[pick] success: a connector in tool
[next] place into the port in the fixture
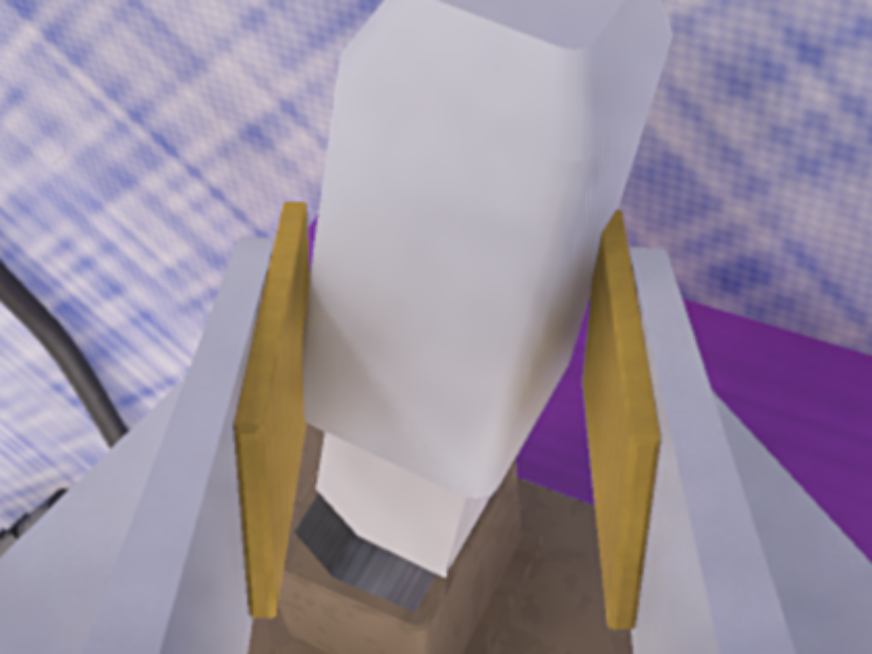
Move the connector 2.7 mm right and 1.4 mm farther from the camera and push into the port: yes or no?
No. That move goes the wrong way. Swing the connector's rear end 16° left and 4° closer to the camera, pivoting on its tip. Move the connector 2.7 mm left and 1.4 mm farther from the camera. Then slide it straight in.
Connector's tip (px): [413, 479]
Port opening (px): [390, 507]
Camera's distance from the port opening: 13.7 cm
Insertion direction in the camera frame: [0.10, 0.67, 0.74]
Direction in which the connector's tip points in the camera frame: [-0.15, 0.74, 0.65]
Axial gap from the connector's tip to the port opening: 6.0 mm
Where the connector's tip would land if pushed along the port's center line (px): [420, 513]
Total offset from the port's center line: 3.0 mm
